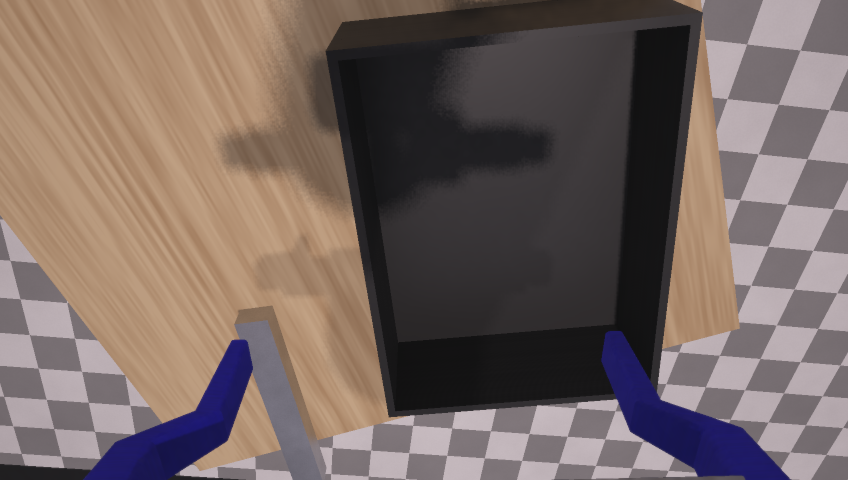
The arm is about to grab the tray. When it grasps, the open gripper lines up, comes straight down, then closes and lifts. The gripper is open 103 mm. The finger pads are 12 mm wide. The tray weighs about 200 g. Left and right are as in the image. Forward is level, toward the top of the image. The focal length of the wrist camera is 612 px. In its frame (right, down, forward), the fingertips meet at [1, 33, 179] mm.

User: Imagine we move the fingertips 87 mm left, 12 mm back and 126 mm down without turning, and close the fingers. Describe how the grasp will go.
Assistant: A finger hits the tray on the way in.

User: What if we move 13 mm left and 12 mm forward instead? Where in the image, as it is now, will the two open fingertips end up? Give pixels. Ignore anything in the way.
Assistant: [197, 323] and [562, 314]

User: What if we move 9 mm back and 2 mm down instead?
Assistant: [256, 374] and [597, 366]
